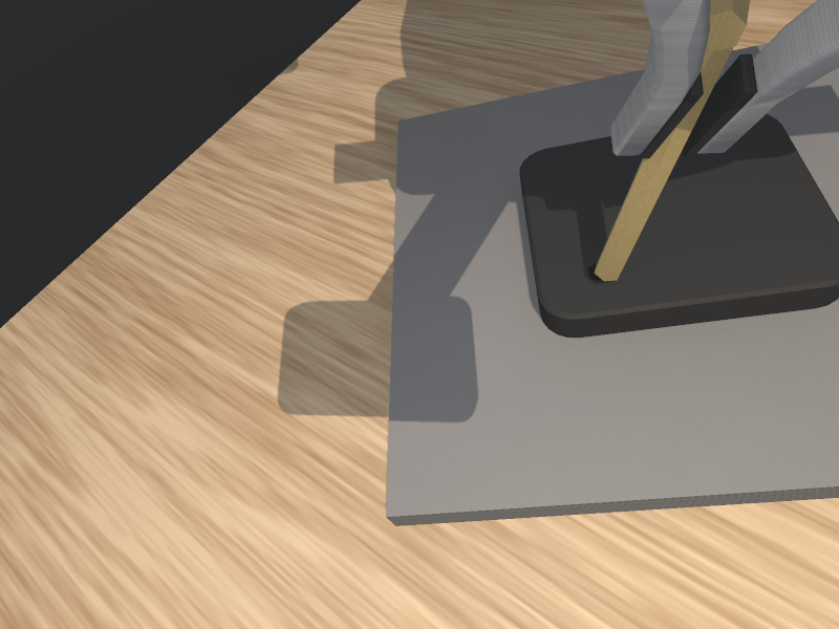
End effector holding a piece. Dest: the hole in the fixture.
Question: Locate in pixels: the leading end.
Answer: (606, 272)
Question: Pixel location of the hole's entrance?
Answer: (600, 272)
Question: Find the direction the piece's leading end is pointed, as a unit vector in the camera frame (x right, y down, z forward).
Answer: [-0.02, 0.57, 0.82]
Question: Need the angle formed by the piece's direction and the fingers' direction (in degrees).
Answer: 23.4°
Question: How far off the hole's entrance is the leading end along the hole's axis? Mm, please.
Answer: 5 mm
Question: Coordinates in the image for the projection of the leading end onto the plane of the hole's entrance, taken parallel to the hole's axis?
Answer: (605, 285)
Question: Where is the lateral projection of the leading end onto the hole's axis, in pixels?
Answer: (601, 258)
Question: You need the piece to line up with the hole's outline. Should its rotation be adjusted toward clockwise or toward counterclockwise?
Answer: It should be adjusted toward counterclockwise.
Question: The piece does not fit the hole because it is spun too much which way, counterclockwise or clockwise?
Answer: clockwise
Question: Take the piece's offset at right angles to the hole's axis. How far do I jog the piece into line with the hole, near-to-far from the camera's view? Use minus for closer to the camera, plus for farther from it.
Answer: +4 mm
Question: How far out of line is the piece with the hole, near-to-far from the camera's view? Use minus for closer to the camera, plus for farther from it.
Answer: -4 mm
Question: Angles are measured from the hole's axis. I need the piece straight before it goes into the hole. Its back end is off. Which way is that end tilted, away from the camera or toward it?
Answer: Away from the camera.
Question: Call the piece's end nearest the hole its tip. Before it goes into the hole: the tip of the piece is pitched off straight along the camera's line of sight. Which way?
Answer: Toward the lens
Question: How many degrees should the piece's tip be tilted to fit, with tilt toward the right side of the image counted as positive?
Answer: 14.3°
